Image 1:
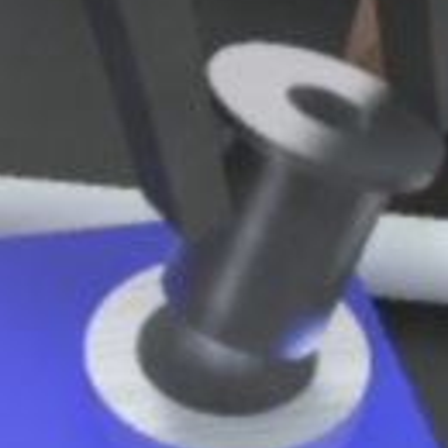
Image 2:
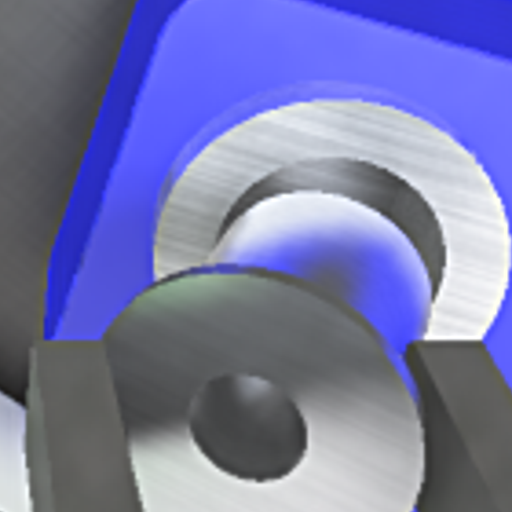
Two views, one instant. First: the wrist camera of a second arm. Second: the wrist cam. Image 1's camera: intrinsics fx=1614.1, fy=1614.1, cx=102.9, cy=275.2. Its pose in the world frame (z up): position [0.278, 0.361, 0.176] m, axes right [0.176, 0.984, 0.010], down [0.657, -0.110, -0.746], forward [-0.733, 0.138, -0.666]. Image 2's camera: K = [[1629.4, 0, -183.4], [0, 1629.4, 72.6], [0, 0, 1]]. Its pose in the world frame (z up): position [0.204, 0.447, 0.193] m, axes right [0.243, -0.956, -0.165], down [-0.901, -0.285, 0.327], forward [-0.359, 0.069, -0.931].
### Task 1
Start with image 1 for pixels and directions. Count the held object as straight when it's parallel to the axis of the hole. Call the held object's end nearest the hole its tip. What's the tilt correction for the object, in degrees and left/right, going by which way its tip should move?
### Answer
16° right
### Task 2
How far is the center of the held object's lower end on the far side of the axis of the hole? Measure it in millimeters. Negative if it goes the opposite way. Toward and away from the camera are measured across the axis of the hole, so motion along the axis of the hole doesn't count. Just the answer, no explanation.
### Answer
1.0
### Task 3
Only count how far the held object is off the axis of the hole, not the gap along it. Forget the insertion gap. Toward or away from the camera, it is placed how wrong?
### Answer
Too far away from the camera
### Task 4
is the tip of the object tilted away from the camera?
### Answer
no
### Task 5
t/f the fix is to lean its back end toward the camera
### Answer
true
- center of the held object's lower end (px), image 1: (242, 303)
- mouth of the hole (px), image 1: (226, 349)
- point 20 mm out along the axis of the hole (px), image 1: (237, 226)
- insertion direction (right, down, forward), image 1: [-0.01, 0.75, 0.67]
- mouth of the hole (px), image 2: (328, 260)
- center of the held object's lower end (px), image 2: (319, 291)
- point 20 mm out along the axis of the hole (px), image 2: (356, 356)
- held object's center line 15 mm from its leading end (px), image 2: (283, 359)
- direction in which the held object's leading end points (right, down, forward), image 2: [0.47, -0.30, 0.83]
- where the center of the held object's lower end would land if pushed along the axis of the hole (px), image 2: (311, 260)
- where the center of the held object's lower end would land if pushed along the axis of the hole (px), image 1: (238, 345)
